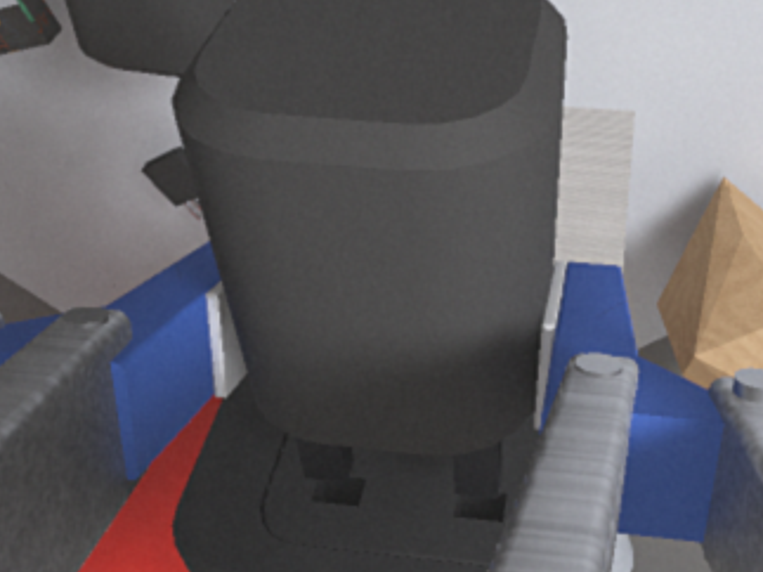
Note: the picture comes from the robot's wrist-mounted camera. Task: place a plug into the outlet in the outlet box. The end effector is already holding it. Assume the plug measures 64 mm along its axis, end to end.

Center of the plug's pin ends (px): (416, 429)
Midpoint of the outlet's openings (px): (421, 447)
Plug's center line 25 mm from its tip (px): (404, 308)
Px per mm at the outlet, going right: 6.3
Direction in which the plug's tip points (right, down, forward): [0.00, 0.68, 0.74]
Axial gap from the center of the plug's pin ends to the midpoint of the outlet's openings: 7 mm
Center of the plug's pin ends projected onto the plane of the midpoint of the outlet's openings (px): (419, 455)
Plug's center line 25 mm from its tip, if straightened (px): (399, 313)
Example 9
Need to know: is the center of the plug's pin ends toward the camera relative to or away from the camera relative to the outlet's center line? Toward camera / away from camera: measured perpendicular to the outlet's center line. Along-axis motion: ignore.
Toward
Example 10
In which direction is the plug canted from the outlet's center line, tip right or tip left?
Left
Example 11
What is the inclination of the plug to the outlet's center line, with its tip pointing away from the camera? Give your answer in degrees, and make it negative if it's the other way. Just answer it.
-2
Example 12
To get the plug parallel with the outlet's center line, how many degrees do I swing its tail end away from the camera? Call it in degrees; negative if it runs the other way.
-2
